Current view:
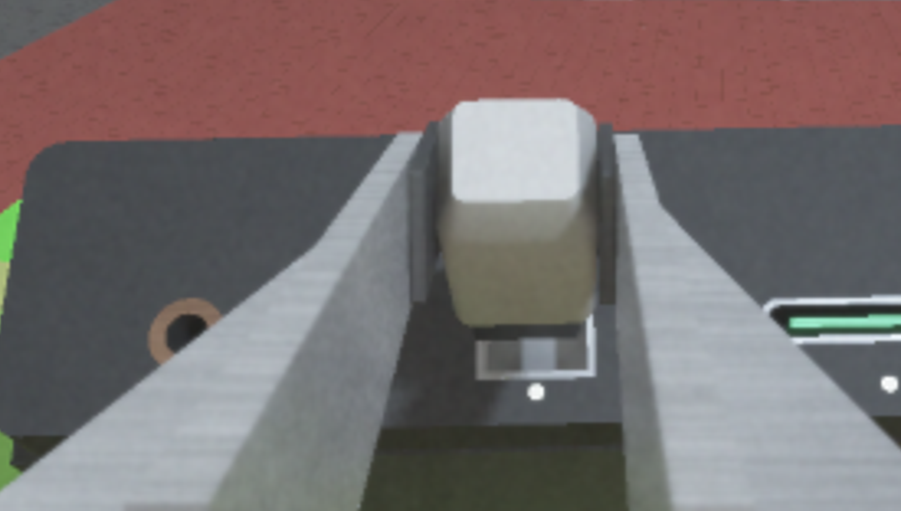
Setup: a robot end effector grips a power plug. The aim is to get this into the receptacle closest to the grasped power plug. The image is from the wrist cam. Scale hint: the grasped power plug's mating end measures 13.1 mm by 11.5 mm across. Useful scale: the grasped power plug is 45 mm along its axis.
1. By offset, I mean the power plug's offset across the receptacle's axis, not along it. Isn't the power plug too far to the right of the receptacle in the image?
No
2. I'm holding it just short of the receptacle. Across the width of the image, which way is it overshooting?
To the left.
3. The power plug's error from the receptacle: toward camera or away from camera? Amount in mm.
Away from camera, 1.5 mm.
